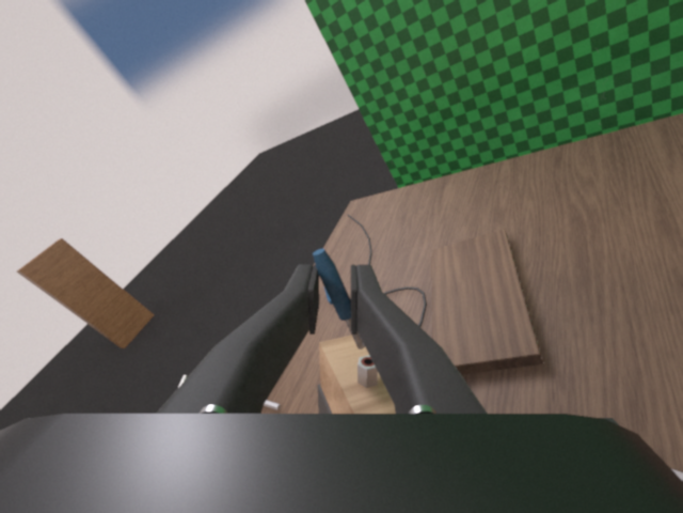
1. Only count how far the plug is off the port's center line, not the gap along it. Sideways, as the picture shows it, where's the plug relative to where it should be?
Too far left
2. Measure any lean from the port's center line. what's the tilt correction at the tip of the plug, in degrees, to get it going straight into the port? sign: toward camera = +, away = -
+2°
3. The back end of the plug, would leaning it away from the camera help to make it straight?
Yes
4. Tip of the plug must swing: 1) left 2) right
1
